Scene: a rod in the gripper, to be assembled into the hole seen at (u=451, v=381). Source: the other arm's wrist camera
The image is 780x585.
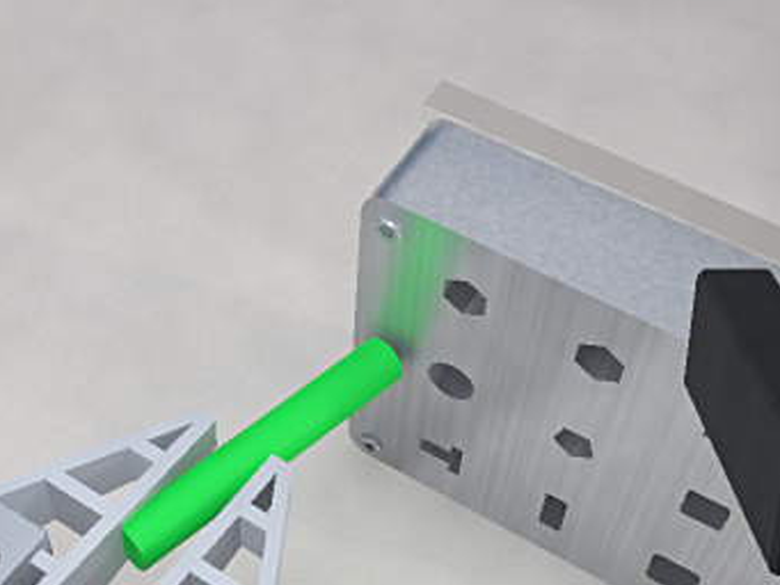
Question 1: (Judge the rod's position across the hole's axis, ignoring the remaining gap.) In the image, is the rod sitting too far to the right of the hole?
No

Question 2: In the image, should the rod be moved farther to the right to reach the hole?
Yes

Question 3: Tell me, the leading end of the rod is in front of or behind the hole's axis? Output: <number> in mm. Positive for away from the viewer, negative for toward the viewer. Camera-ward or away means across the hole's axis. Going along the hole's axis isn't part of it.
4.3

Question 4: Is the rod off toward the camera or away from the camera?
away from the camera

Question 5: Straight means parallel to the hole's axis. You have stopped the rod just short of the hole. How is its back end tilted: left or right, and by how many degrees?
Left, 15°

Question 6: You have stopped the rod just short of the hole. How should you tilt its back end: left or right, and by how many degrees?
Right, 15°
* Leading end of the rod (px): (384, 359)
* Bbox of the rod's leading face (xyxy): [366, 337, 402, 380]
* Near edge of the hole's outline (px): (459, 370)
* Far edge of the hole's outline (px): (442, 392)
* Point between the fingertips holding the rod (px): (244, 449)
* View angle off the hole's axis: 58 degrees
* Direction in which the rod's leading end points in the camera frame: [0.72, -0.50, 0.47]
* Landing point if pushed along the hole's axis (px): (388, 353)
